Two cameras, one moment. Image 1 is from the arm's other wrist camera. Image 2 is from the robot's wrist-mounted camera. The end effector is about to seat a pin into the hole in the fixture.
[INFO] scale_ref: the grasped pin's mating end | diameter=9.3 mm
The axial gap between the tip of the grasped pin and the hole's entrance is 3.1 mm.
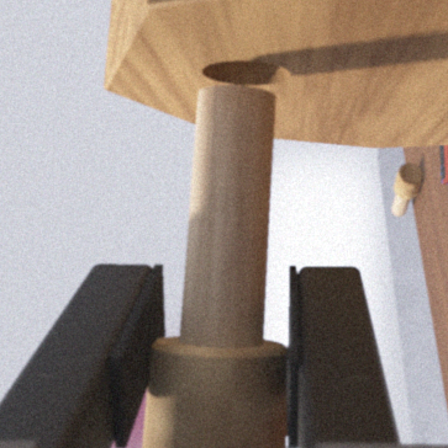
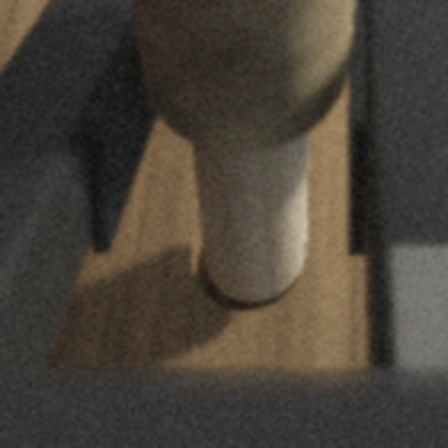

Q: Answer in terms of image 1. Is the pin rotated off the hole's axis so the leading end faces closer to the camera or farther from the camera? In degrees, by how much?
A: 0.0°

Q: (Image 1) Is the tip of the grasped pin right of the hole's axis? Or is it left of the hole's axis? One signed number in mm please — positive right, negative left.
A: -1

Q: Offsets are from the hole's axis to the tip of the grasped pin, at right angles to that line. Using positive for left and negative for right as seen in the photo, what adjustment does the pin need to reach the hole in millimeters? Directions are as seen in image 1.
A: -1 mm

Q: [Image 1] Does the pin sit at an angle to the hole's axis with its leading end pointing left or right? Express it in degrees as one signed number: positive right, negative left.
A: +1.4

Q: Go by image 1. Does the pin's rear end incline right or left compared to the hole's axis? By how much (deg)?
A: left, 1.4°

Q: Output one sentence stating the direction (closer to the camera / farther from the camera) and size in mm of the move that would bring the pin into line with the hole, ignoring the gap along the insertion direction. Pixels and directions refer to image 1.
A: Move it 1 mm farther from the camera.

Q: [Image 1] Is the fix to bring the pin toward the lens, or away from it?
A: Away from the lens, 1 mm.
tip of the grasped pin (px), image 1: (237, 95)
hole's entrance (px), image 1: (245, 73)
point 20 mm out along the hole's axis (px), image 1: (239, 238)
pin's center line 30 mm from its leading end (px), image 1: (220, 360)
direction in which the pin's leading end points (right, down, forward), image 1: [0.04, -0.97, 0.24]
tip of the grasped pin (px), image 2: (255, 247)
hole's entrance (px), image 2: (249, 249)
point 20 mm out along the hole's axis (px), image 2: (237, 130)
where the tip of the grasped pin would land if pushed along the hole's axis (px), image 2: (256, 263)
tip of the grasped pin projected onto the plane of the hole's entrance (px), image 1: (238, 70)

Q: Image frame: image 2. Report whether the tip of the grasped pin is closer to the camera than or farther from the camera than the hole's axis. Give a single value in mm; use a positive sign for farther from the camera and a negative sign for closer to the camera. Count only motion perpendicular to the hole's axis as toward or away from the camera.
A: -1

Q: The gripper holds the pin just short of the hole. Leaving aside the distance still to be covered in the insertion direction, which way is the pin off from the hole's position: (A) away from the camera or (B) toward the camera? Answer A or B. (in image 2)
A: B
